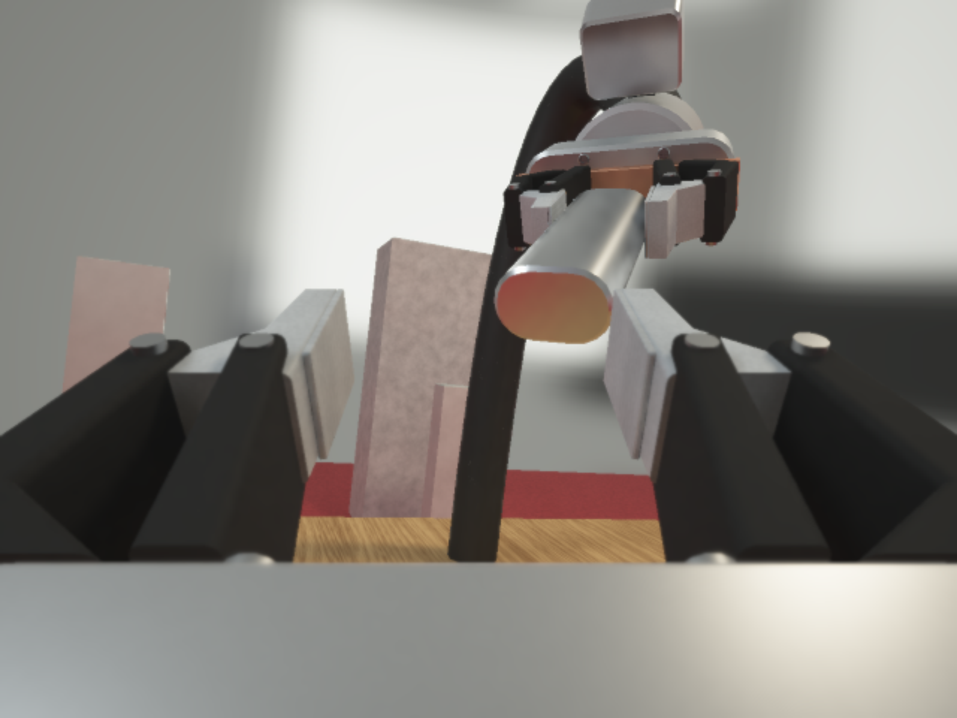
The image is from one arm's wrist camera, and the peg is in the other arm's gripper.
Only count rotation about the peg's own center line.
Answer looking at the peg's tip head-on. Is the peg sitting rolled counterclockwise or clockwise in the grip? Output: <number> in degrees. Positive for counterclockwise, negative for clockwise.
-3

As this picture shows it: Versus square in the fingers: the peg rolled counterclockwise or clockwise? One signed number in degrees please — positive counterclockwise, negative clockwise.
-3

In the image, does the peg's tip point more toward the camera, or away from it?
toward

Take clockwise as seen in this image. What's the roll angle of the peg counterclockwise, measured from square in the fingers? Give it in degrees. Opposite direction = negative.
-3
